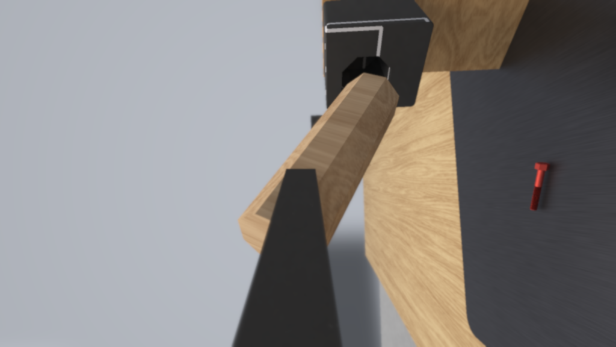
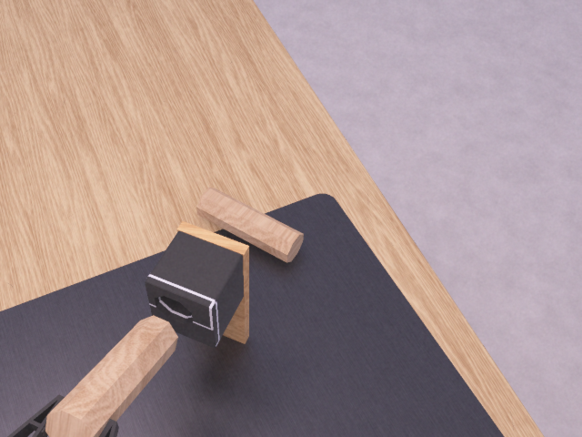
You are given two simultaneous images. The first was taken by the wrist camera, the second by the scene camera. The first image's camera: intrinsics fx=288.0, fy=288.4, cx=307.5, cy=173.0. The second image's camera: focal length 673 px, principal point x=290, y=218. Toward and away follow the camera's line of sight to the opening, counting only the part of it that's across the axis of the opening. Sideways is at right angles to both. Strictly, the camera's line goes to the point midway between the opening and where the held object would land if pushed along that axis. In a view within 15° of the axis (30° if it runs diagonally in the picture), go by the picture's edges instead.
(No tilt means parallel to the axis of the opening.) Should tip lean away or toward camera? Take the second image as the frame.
toward
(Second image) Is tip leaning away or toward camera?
away
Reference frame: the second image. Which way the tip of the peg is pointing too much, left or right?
It points too much to the right.
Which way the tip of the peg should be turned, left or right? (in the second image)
It should be turned to the left.
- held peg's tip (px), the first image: x=370, y=99
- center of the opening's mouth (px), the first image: x=365, y=80
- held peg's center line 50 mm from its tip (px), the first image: x=337, y=151
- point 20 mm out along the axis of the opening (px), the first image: x=370, y=97
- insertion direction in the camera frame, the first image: [0.01, -0.71, 0.70]
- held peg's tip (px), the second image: x=157, y=335
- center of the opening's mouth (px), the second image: x=173, y=310
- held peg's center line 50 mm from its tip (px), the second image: x=120, y=377
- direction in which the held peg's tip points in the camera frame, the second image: [0.31, -0.38, 0.87]
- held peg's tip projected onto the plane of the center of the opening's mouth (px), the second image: x=173, y=310
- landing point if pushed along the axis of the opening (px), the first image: x=365, y=80
